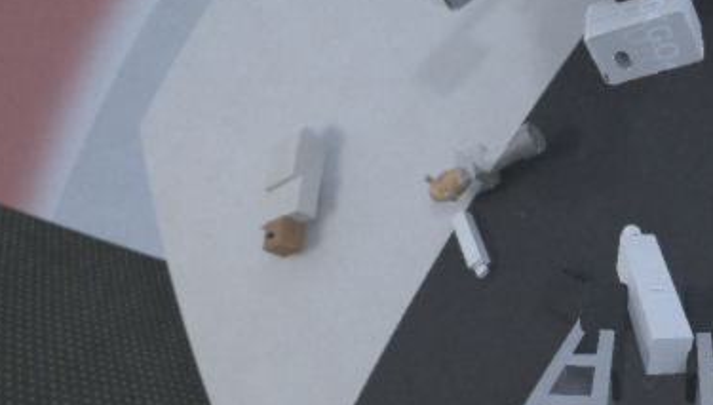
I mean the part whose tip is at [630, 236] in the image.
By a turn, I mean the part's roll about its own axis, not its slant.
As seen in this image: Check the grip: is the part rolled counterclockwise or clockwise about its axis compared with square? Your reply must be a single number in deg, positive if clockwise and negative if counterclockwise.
7

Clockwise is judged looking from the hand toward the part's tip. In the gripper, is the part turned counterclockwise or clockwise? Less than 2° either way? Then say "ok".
Clockwise
